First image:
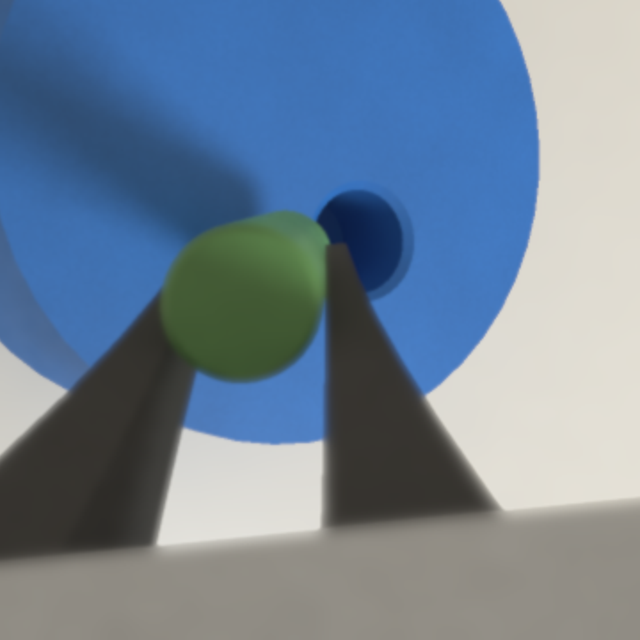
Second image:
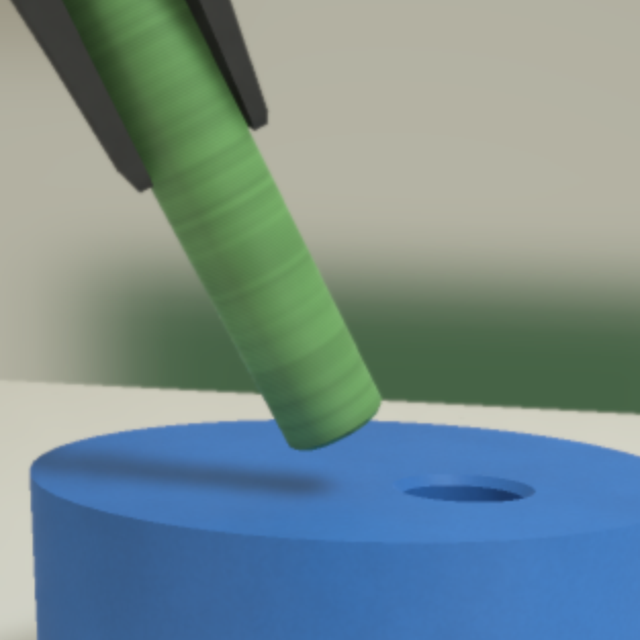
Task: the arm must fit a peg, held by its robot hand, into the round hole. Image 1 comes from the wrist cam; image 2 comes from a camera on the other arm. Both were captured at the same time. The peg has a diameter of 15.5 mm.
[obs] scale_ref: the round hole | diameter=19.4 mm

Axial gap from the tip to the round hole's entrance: 10 mm
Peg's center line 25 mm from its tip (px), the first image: [276, 265]
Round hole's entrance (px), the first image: [363, 241]
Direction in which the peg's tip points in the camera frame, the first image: [-0.09, 0.03, 1.00]
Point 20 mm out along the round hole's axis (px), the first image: [421, 238]
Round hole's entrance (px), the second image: [463, 487]
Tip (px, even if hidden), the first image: [284, 256]
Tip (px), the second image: [337, 426]
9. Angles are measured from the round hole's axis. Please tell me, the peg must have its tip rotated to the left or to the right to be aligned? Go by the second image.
To the left.
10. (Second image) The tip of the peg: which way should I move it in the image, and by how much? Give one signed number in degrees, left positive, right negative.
27°
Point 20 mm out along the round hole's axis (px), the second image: [470, 358]
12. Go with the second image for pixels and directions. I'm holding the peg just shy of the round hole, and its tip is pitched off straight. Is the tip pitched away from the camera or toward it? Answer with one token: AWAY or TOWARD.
AWAY
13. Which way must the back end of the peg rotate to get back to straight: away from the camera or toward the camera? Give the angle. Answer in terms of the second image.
Away from the camera, 11°
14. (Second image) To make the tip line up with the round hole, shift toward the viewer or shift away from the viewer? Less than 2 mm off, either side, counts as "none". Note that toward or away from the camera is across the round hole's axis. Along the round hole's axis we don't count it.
Away
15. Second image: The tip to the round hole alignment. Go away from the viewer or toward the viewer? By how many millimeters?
8 mm away
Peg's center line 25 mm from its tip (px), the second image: [258, 273]
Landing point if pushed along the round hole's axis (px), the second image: [335, 492]
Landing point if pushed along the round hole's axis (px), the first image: [259, 257]
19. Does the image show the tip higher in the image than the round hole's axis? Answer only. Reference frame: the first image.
No
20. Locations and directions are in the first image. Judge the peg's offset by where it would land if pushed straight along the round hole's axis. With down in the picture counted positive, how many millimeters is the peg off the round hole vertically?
2 mm
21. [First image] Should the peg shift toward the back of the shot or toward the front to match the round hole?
Toward the back
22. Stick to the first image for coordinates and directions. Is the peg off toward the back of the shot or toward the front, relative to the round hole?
Toward the front
